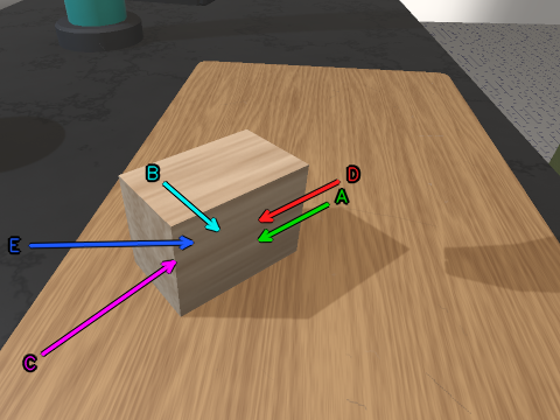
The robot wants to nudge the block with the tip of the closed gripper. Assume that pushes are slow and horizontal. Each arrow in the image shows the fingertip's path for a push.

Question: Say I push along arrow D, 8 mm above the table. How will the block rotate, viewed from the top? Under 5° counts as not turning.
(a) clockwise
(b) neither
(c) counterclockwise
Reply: b
